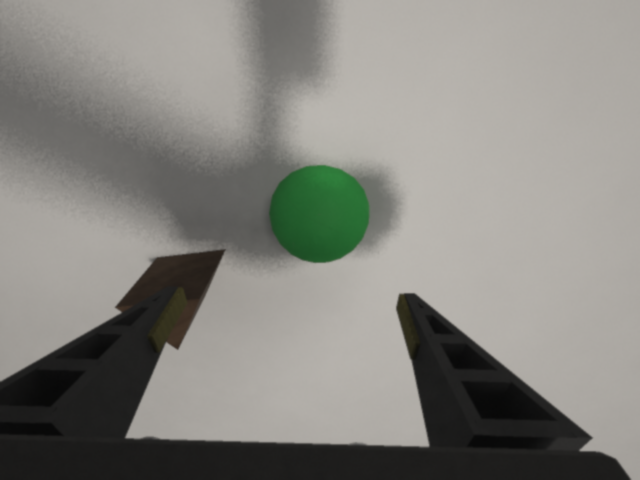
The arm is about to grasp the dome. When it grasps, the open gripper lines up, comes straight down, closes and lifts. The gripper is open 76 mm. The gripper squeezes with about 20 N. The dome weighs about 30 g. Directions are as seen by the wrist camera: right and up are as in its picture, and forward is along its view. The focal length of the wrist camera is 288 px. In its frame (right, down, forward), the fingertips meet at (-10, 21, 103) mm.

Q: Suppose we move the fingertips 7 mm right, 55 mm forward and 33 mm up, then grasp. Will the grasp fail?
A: No
